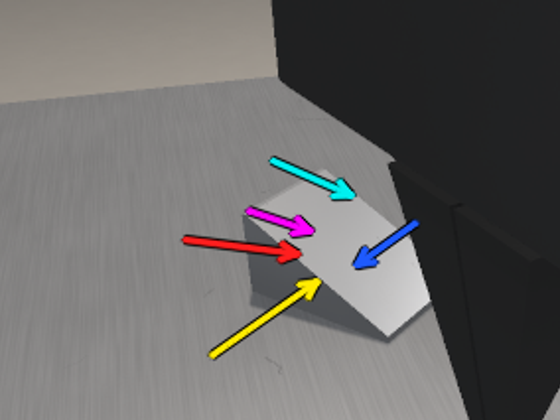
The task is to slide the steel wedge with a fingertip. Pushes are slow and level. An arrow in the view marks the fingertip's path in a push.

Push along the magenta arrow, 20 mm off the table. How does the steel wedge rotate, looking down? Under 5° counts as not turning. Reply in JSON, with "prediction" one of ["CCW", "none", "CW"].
{"prediction": "none"}
